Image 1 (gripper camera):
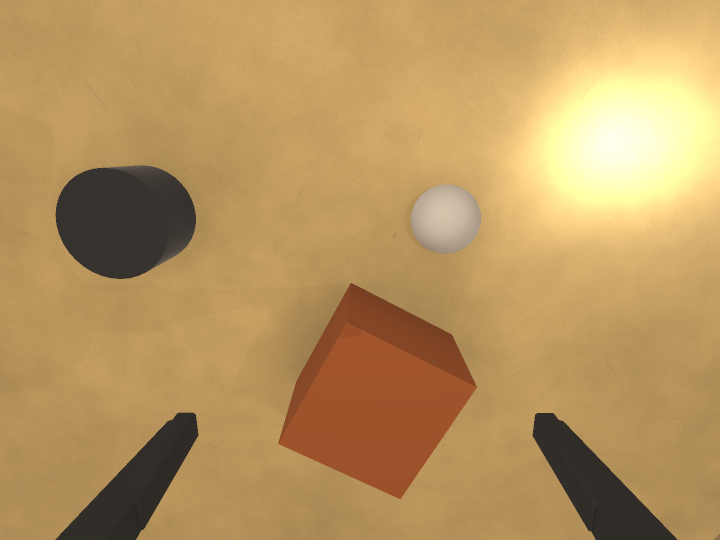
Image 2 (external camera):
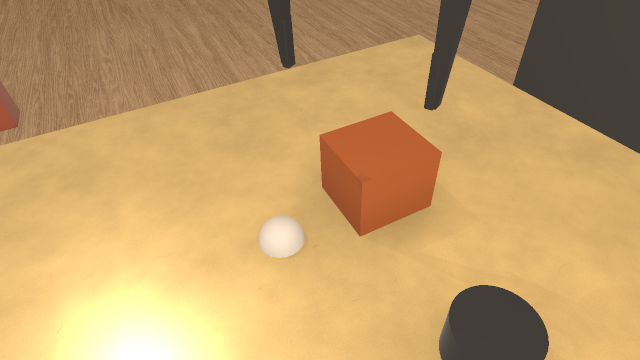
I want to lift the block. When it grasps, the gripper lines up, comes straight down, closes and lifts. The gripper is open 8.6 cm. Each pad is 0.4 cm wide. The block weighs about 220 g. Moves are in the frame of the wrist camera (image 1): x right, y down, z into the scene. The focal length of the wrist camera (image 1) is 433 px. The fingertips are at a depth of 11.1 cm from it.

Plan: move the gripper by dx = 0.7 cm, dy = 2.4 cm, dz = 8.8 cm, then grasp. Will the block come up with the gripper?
Yes.

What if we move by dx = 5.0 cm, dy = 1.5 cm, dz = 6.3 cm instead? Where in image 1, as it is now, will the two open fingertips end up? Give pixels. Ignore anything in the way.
(379, 405) and (594, 405)

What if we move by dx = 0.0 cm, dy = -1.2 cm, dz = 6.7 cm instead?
(258, 337) and (467, 337)

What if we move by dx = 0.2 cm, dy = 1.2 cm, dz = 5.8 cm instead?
(258, 401) and (478, 401)
